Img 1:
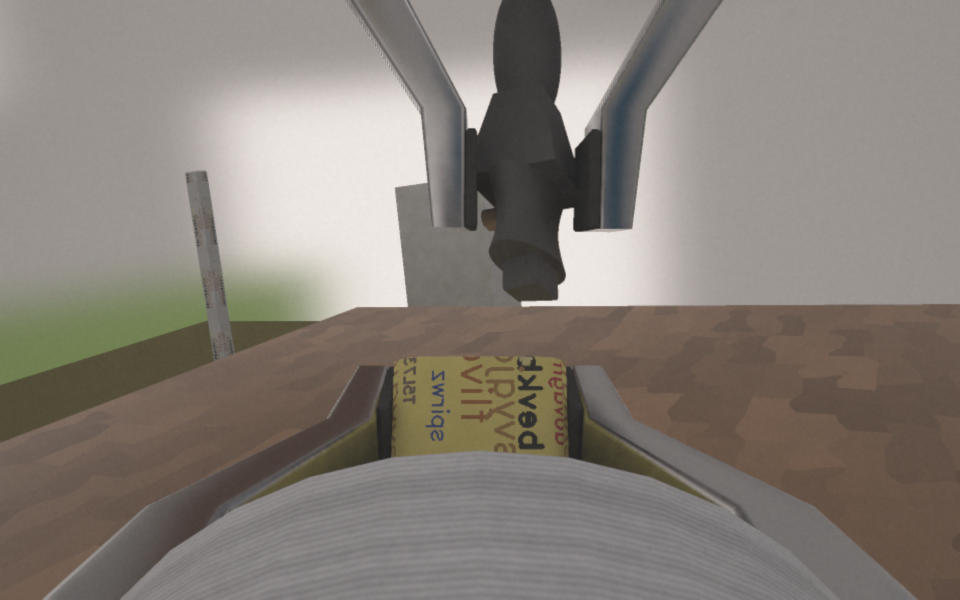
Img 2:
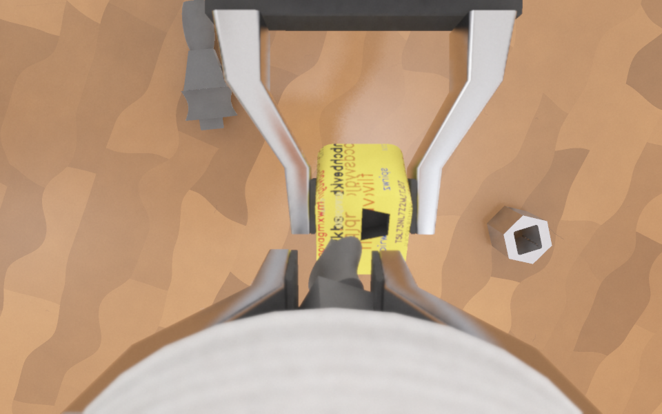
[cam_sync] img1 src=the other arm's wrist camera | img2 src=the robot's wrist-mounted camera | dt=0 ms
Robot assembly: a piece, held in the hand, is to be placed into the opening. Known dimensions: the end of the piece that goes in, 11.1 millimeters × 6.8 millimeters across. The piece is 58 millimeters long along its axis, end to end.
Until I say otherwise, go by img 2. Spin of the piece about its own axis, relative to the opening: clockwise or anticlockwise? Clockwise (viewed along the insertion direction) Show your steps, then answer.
Across its tip, its midline runs from x=323, y=250 to x=345, y=257
Matched to the opening, that would run from x=322, y=254 to x=346, y=254
So it's rolled about 23° clockwise
=> clockwise
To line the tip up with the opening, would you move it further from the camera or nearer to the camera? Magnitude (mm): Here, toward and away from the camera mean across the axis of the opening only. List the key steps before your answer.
Img 2: tip at x=334, y=254, opening at x=375, y=224
Img 1: tip at x=529, y=294, opening at x=458, y=371
Let g be the gap along the axis, d the offset away from img 2's camera, and s the offset to the right in img 2
s ≈ -11.8 mm
In img 2 it looks 7.0 mm out along the axis: 0.67 g + 0.74 d + 0.04 s = 7.0
In img 1 it looks 13.1 mm out along the axis: 0.98 g - 0.21 d + 0.01 s = 13.1
Solving: g = 13.1 mm, d = -1.8 mm
=> further, 1.8 mm
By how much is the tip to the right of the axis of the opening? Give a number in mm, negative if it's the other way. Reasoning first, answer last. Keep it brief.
Tip at x=334, y=254, opening at x=375, y=224
Gap along the axis ≈ 13.1 mm
Pushed straight in, it lands at x=334, y=222
Its miss has a component of 40.8 px to the left
Scale that way ≈ 3.47 px/mm
Offset = 40.8 / 3.47 = 11.8 mm
=> -11.8
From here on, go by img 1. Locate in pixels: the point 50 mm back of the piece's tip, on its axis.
x=527, y=42
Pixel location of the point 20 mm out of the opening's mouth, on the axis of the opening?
x=459, y=258
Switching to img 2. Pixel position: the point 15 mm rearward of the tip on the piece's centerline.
x=334, y=297
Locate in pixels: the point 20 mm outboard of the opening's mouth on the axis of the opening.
x=380, y=276
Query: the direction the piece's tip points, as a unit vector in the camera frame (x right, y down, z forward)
[0.01, -0.64, 0.76]
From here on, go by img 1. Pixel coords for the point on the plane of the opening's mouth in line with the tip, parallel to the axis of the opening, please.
x=530, y=369
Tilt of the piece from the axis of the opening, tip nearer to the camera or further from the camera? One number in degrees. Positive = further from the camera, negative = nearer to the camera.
0
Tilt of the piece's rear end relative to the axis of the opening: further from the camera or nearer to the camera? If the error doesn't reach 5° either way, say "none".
none
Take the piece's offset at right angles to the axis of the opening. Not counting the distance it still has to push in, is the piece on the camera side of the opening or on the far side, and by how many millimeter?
On the camera side, 0.8 mm.
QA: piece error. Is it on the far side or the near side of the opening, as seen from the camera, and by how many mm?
Near side, 0.8 mm
